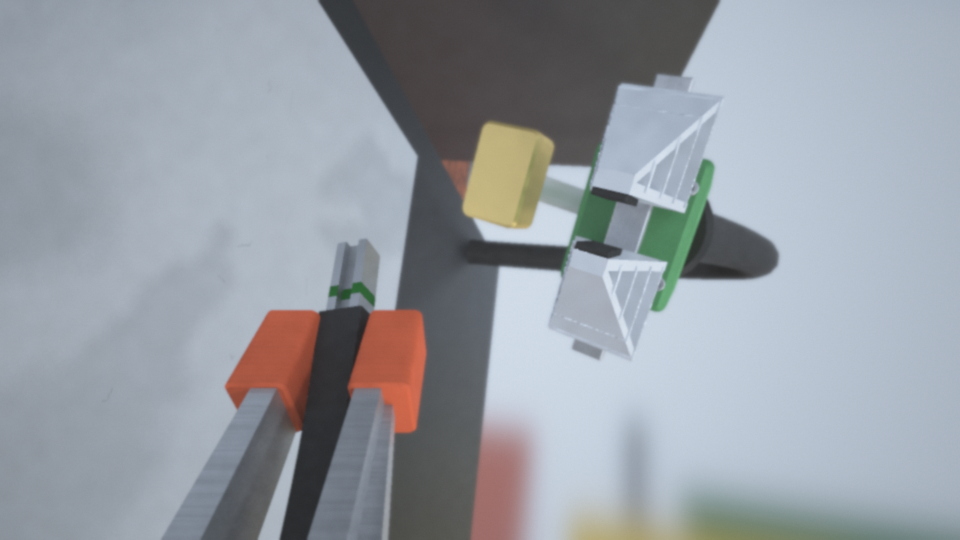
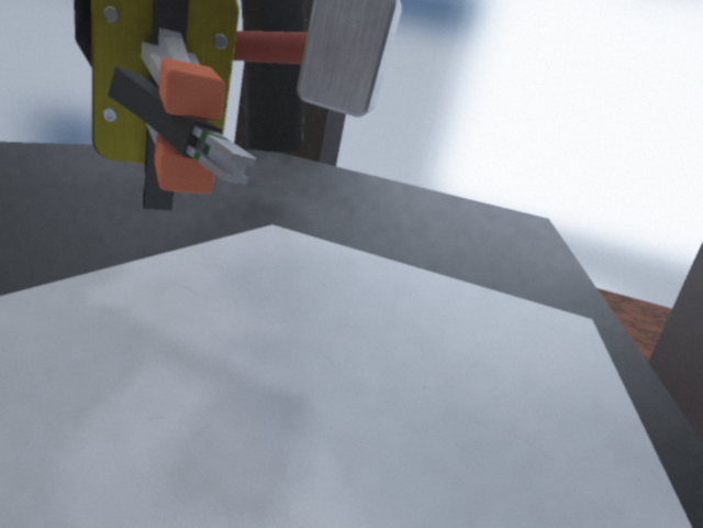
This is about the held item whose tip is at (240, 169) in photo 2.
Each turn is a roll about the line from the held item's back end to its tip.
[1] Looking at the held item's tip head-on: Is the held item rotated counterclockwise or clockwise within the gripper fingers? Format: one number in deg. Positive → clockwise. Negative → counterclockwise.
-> 13
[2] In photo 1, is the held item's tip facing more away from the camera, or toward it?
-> away
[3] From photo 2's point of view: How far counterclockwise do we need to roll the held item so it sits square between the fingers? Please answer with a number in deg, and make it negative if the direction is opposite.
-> 13
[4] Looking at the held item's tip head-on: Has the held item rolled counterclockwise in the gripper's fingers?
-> no
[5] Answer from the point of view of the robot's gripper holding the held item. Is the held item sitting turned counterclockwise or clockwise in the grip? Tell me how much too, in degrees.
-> counterclockwise, 13°
